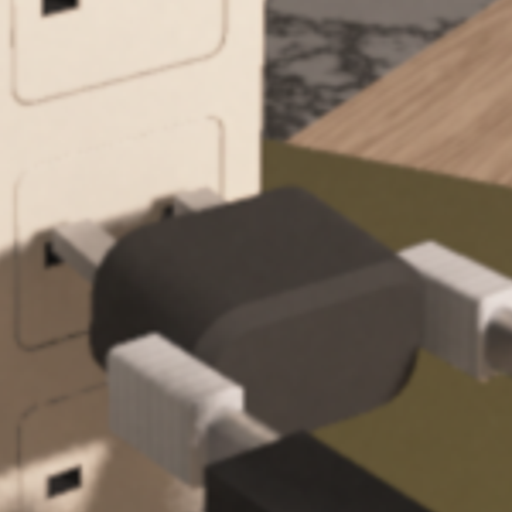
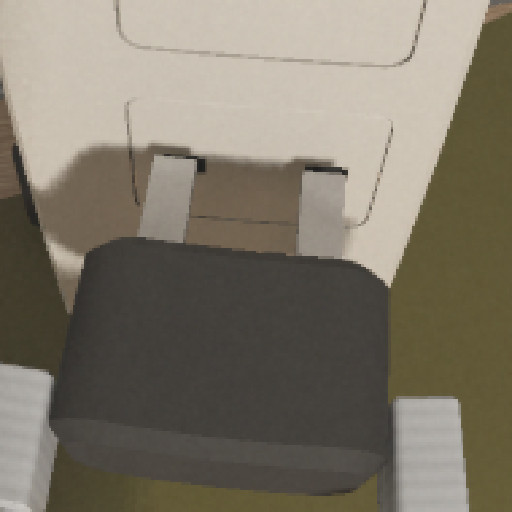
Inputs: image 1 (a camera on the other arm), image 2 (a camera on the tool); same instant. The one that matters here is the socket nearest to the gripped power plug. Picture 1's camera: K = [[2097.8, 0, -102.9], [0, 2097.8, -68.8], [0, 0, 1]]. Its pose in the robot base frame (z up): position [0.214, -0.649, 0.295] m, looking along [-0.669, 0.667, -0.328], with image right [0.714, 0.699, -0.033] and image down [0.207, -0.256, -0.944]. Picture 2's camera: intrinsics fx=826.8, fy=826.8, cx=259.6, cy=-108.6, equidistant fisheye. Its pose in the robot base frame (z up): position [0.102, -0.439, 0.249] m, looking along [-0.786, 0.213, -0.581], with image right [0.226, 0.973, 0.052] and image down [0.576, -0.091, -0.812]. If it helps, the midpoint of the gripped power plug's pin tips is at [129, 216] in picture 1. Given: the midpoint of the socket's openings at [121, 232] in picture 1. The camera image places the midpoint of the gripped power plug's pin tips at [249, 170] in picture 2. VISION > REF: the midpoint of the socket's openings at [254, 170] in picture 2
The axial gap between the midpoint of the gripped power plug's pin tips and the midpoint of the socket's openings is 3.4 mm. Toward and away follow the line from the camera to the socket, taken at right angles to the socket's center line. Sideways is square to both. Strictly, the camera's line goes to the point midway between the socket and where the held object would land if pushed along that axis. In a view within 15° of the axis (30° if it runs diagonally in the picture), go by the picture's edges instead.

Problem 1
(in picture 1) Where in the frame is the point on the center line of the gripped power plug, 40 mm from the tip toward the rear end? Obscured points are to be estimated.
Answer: [290, 346]
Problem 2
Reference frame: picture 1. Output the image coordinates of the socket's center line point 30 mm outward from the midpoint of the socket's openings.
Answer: [240, 314]
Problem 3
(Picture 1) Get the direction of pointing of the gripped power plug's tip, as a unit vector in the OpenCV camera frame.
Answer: [-0.47, -0.34, 0.82]
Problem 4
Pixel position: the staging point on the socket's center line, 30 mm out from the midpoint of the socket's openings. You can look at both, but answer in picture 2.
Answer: [240, 344]
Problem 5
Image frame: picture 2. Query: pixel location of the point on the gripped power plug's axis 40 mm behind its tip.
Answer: [218, 430]
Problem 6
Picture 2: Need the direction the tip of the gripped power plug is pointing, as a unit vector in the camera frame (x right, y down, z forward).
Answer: [0.09, -0.63, 0.77]
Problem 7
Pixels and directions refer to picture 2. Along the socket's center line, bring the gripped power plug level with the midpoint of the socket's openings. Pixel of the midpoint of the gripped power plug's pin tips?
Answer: [250, 152]
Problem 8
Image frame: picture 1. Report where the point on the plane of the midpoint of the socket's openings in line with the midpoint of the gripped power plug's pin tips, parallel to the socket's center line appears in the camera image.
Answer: [116, 207]
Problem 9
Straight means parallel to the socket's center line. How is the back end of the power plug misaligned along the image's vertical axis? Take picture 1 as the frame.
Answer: Tilted down
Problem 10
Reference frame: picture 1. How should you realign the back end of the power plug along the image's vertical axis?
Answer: Tilt it up
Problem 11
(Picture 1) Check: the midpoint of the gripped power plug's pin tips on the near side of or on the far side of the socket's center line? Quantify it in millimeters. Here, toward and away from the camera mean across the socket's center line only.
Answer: Near side, 4 mm
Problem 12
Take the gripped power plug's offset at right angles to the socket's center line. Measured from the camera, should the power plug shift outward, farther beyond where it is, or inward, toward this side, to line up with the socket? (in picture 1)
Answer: Outward
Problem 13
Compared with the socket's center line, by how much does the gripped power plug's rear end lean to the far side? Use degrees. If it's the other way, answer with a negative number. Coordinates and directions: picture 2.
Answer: 4
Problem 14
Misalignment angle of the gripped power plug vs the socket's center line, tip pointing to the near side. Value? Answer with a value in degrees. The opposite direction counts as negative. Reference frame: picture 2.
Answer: 4
